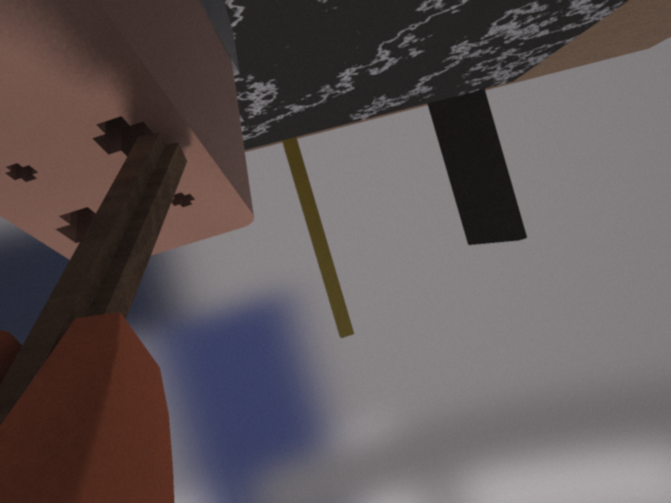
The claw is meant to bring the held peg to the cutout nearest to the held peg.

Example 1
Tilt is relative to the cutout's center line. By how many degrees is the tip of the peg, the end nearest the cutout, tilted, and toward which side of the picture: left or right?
15° to the right

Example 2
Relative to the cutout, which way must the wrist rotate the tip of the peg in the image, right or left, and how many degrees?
Left, 15 degrees

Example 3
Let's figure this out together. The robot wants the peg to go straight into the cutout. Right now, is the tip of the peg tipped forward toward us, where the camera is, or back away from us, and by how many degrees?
Back away from us, 15 degrees.

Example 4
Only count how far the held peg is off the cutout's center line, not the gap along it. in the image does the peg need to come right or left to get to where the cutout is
left

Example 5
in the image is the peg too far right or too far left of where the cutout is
too far right

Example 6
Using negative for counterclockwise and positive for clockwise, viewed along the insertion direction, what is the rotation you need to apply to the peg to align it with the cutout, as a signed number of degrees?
-4°

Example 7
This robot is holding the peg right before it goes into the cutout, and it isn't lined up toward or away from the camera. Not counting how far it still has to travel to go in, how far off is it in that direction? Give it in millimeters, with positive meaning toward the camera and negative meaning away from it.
-3 mm

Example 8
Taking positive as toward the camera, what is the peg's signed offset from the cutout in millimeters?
-3 mm
